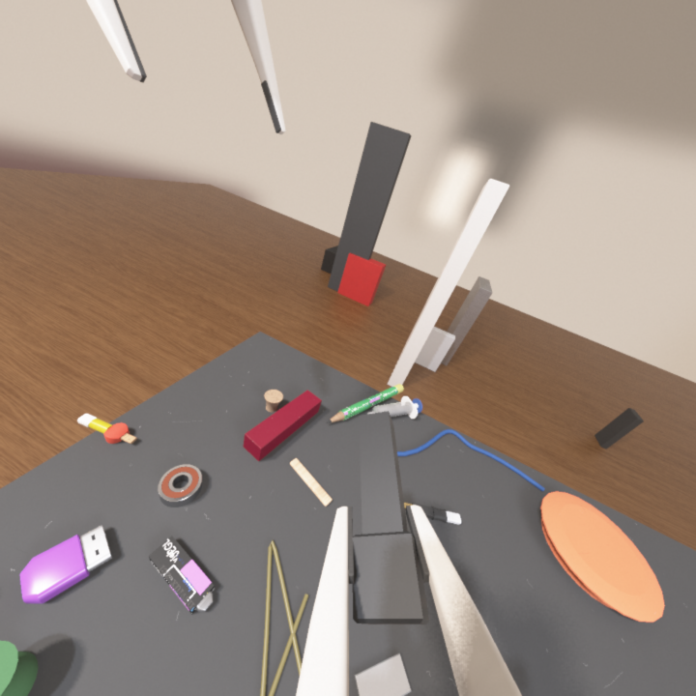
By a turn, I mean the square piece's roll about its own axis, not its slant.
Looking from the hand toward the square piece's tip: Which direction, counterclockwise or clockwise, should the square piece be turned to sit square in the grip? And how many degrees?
clockwise, 16 deg
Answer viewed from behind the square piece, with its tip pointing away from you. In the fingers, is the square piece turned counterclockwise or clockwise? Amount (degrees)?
counterclockwise, 16 deg
